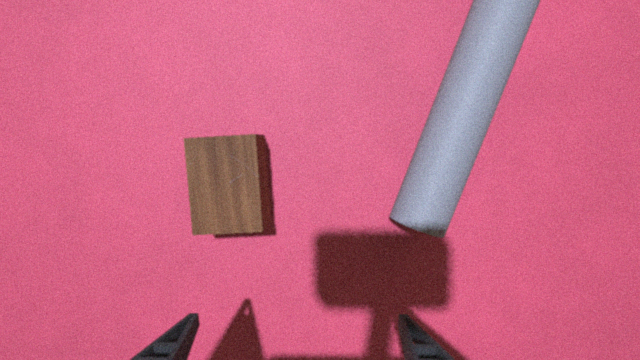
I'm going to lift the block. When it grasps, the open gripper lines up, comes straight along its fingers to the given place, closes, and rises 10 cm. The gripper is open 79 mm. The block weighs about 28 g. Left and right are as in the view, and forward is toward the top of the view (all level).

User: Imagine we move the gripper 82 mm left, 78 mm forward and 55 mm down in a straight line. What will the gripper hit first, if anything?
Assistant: The block
